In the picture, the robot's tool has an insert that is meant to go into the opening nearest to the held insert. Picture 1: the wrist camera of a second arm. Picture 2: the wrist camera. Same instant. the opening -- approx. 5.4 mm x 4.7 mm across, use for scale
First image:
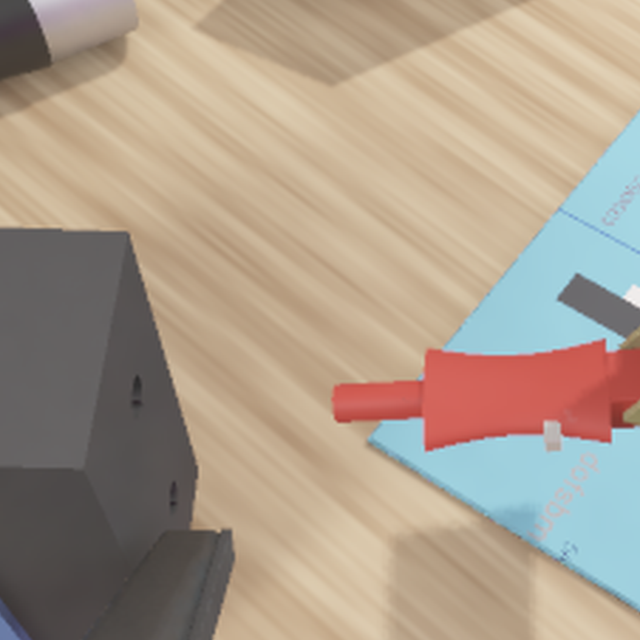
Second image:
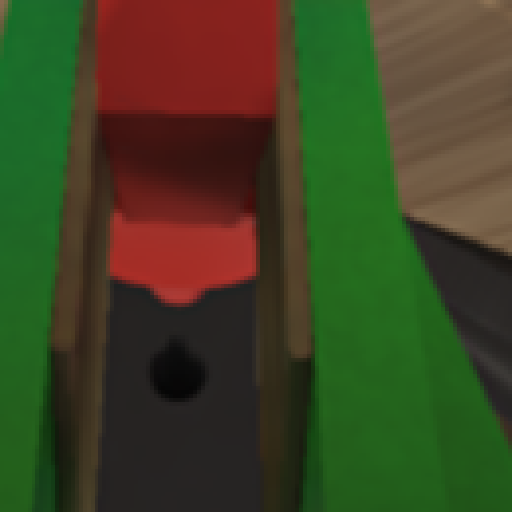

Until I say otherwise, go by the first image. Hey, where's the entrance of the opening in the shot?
(136, 397)

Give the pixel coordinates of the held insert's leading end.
(336, 403)

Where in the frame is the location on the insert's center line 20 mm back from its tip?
(518, 394)

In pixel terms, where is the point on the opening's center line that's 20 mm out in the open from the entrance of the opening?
(321, 402)

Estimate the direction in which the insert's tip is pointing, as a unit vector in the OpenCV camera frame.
[-0.99, 0.05, 0.11]

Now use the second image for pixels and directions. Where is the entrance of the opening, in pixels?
(177, 372)

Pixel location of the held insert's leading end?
(178, 274)

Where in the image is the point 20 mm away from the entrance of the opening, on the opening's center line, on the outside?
(178, 283)

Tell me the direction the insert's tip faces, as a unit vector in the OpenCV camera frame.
[0.02, 0.41, 0.91]

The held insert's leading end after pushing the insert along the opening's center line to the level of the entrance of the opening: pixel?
(177, 371)

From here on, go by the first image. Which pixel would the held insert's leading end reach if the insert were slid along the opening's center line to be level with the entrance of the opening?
(137, 397)

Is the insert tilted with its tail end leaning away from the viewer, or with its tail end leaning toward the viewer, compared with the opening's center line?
toward

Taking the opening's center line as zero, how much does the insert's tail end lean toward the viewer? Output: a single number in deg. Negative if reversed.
9

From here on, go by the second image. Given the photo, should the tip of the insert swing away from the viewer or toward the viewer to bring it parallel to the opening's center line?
toward
